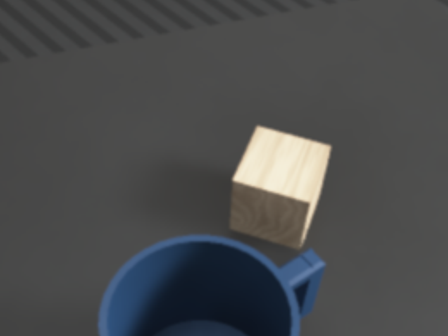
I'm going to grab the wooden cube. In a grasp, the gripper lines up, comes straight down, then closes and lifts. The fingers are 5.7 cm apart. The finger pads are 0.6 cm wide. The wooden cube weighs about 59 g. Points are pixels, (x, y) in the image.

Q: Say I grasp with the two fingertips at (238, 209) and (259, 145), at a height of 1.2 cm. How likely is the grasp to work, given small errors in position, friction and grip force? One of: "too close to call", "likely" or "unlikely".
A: unlikely
